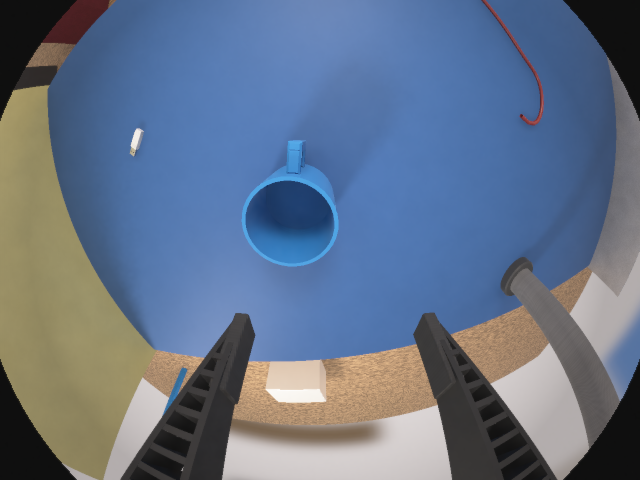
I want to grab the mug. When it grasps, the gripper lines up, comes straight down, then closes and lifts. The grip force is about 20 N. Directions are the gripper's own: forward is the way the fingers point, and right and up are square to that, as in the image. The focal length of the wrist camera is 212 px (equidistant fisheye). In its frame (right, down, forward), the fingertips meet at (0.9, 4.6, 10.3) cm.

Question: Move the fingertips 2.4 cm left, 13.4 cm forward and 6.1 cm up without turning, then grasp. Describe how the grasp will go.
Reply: It's held firmly, and lifts cleanly.

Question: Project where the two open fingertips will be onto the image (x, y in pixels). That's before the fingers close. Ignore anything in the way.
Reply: (260, 166) and (353, 166)
